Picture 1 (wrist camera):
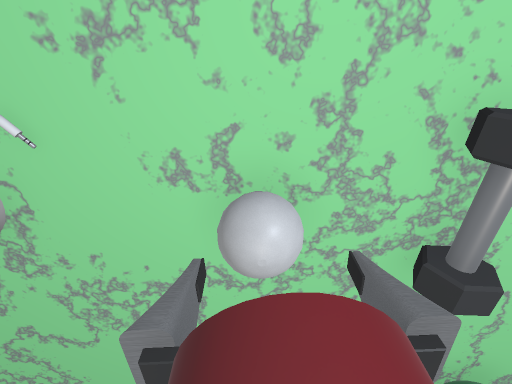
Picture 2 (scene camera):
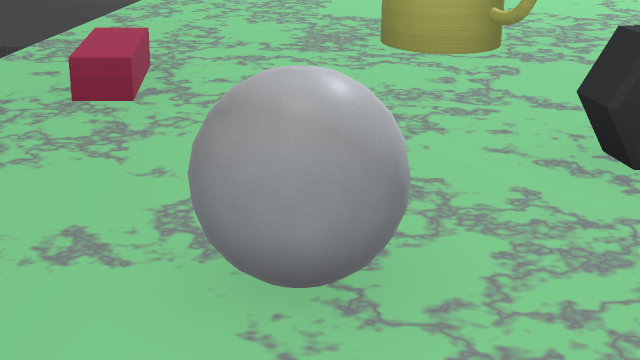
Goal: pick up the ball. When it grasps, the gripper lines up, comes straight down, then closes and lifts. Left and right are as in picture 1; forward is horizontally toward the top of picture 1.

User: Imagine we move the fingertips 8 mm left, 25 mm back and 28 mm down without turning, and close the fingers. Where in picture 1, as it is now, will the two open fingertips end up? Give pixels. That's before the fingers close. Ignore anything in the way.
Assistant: (202, 266) and (317, 260)

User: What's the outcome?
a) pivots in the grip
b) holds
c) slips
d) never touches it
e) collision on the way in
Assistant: d

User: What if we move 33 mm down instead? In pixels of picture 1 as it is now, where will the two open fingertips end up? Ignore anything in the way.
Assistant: (212, 231) and (331, 226)

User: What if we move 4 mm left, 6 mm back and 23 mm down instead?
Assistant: (205, 248) and (328, 243)

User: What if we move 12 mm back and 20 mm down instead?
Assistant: (211, 259) and (334, 253)

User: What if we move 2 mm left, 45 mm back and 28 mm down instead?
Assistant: (213, 288) and (323, 283)
